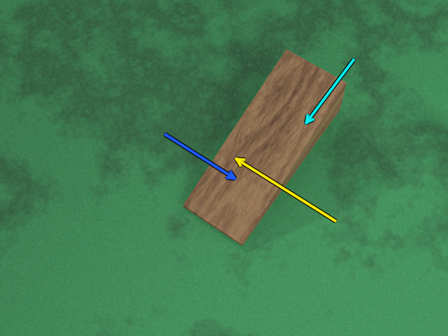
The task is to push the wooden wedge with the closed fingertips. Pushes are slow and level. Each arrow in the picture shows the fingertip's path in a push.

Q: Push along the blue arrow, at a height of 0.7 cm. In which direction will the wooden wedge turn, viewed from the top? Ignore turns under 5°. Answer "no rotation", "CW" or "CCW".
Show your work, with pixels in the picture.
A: The push goes from (165, 134) to (234, 178).
In the picture, it goes mostly right.
The center of mass is at (278, 130).
The push's line passes below the center of mass.
Pushing right, below the center of mass, turns it counterclockwise.
Answer: CCW
